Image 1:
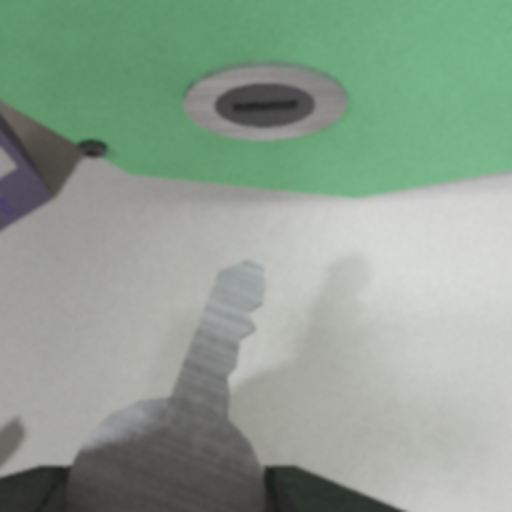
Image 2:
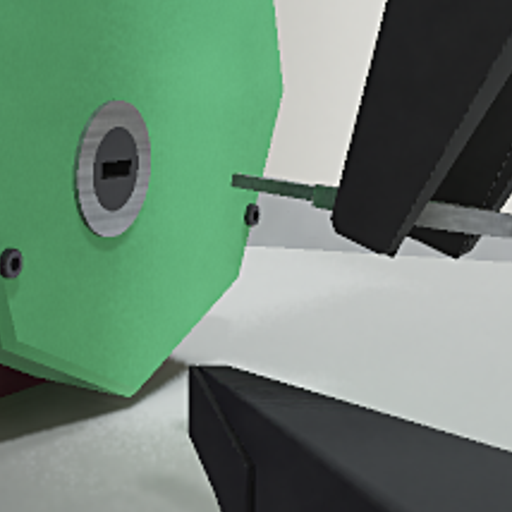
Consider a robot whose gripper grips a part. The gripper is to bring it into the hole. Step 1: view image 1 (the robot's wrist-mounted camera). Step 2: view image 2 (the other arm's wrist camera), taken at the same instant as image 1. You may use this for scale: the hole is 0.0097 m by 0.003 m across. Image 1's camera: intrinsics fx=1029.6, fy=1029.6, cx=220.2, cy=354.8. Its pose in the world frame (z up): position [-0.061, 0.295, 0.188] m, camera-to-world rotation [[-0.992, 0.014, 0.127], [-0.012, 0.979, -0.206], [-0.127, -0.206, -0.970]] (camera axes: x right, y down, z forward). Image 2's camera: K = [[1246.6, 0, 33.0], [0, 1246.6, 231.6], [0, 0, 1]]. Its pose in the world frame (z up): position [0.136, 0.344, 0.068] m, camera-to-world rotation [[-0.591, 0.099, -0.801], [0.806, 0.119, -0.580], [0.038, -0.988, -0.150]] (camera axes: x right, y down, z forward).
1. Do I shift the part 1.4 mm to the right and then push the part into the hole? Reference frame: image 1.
Not yet. Tilt the part's rear end 20.5° to the right and 2.3° nearer to the camera, pivoting on its tip. Turn it 7.3° anticlockwise, as seen from its rear end. Then make that move, and guide it straight in.
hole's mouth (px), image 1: [264, 106]
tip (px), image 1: [255, 264]
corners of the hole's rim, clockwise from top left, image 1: [230, 103], [297, 100], [298, 108], [233, 112]
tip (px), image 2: [239, 180]
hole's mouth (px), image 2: [116, 169]
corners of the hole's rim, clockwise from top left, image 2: [101, 162], [131, 159], [130, 175], [100, 179]
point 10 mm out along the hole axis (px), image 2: [165, 174]
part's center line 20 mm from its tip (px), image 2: [330, 196]
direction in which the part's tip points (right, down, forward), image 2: [-0.55, -0.15, 0.82]
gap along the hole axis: 24.5 mm
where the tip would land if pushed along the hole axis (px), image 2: [112, 167]
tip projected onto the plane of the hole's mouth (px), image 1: [255, 105]
